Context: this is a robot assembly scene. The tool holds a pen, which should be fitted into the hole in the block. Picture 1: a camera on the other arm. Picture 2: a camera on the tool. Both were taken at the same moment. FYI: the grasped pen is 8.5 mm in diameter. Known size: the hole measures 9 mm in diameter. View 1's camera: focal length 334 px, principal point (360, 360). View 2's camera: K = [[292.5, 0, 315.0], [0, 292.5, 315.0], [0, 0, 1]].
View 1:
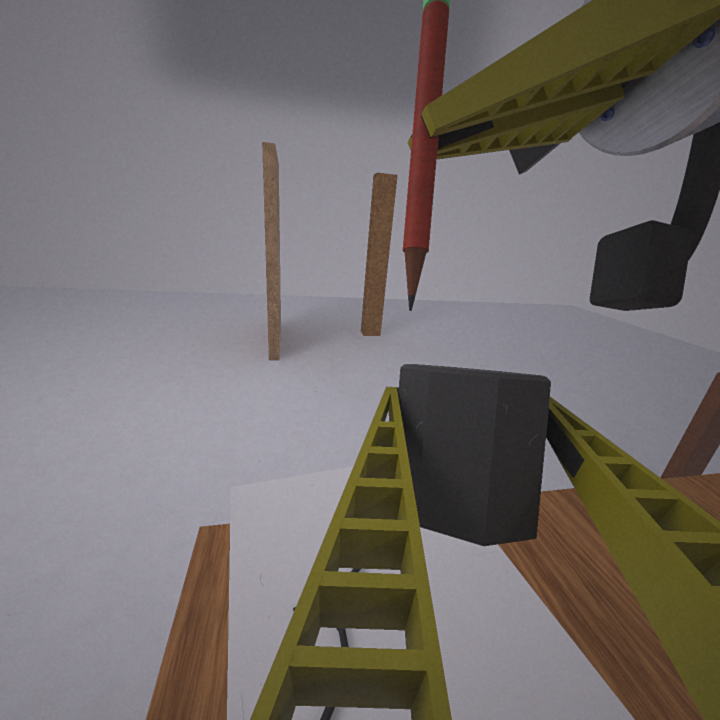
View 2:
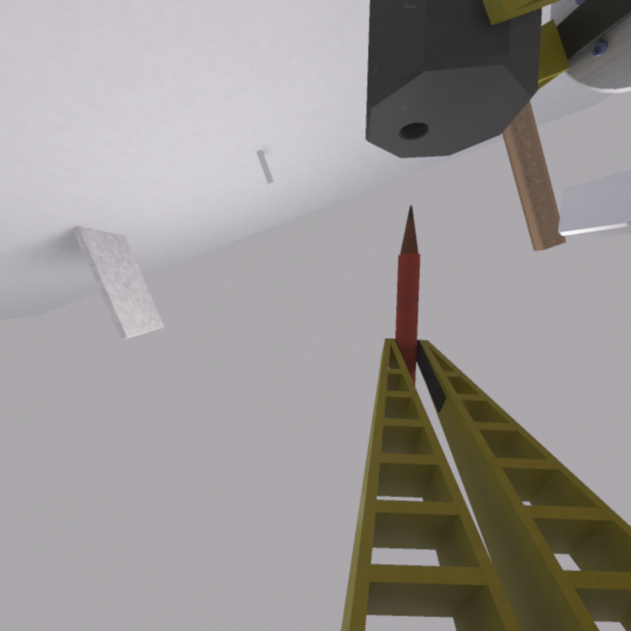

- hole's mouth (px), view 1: (450, 367)
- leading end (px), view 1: (410, 310)
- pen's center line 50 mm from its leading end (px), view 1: (423, 156)
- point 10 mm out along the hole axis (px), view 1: (453, 339)
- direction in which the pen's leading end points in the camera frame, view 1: [-0.08, 1.00, 0.02]
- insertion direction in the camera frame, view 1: [-0.08, 1.00, 0.02]
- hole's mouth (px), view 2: (413, 131)
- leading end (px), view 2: (411, 205)
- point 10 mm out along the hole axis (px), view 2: (412, 162)
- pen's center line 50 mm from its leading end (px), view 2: (406, 331)
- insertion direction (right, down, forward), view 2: [0.03, -1.00, -0.04]
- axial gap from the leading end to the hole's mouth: 17.6 mm
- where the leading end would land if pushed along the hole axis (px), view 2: (412, 160)
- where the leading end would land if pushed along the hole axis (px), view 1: (405, 364)
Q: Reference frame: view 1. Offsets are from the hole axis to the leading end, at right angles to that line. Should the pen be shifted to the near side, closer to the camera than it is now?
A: No
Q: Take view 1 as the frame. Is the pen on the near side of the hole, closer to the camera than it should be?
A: Yes
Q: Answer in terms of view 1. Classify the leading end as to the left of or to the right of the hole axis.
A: left
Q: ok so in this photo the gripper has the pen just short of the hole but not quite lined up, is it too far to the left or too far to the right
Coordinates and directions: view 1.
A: too far to the left
